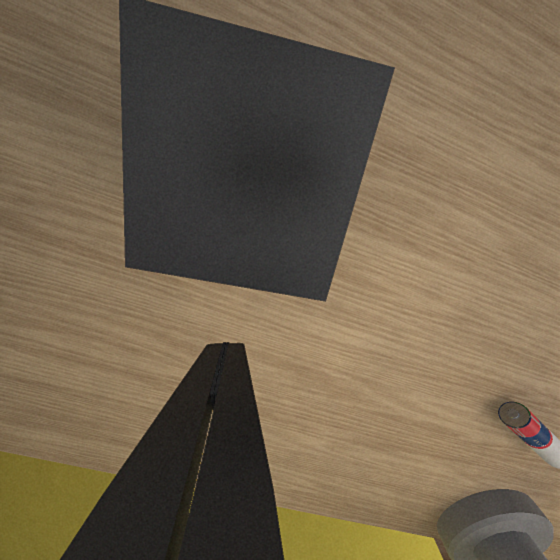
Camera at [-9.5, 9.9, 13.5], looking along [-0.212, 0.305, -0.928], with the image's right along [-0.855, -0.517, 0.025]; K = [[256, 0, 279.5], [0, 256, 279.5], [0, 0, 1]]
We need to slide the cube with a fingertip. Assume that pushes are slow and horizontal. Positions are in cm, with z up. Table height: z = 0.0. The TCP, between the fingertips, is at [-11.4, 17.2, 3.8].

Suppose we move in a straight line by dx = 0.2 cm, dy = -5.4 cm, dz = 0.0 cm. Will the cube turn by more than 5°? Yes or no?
Yes
